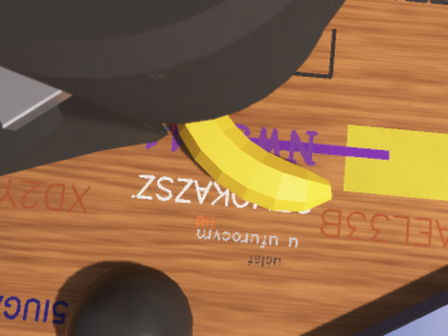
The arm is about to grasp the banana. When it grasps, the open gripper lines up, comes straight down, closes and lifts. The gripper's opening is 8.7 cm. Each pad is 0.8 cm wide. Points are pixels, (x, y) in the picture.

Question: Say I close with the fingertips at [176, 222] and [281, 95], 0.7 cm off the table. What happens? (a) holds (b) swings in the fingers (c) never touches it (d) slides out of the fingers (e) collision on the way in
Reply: a
